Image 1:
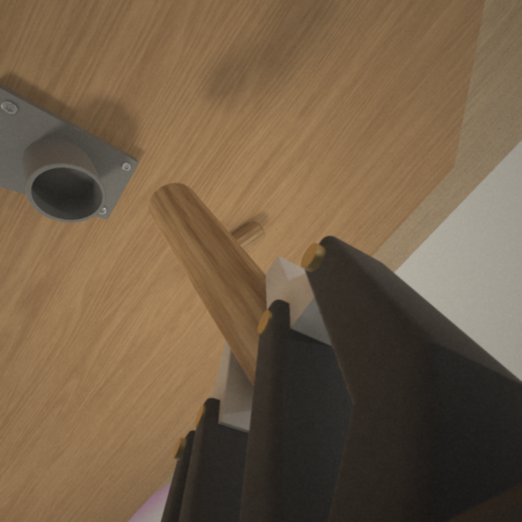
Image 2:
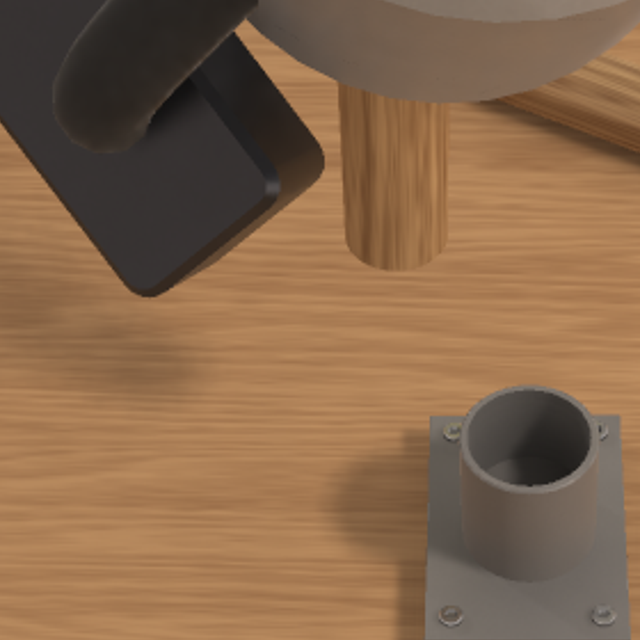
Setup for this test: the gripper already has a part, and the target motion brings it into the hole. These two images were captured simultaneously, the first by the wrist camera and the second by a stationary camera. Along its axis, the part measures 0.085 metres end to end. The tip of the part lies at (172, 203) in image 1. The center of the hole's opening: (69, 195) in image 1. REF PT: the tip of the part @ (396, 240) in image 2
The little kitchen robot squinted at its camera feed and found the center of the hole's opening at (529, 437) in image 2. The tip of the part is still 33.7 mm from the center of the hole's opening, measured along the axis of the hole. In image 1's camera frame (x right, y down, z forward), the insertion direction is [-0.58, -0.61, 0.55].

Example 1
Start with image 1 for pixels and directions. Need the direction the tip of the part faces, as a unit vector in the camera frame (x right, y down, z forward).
[-0.56, -0.63, 0.53]

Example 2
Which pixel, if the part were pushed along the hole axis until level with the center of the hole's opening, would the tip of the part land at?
(147, 171)

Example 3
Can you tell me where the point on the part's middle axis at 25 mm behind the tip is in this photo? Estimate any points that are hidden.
(196, 237)

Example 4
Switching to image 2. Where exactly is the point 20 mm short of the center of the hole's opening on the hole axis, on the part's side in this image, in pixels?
(529, 373)

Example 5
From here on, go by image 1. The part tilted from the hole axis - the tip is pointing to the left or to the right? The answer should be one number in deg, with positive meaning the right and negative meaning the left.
1

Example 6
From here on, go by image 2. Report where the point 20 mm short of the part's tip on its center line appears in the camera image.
(395, 168)

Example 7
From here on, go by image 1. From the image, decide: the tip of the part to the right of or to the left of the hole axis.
Right

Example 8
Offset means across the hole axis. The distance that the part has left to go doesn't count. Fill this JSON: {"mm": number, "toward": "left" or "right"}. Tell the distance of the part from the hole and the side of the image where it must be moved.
{"mm": 35.4, "toward": "left"}

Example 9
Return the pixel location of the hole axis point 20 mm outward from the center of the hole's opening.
(77, 218)

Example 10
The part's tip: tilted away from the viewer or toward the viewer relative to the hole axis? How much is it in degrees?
1° toward

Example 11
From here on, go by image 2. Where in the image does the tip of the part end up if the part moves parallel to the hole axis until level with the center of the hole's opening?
(403, 351)

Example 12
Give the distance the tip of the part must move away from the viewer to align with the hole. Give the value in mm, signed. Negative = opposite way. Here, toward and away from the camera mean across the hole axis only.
-24.6
